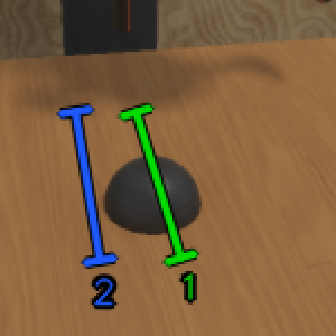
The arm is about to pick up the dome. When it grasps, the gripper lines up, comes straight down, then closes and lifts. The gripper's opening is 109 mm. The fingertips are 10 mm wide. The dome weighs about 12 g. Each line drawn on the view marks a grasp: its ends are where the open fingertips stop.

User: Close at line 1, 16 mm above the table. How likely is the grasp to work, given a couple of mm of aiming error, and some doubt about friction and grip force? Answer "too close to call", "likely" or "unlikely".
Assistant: unlikely
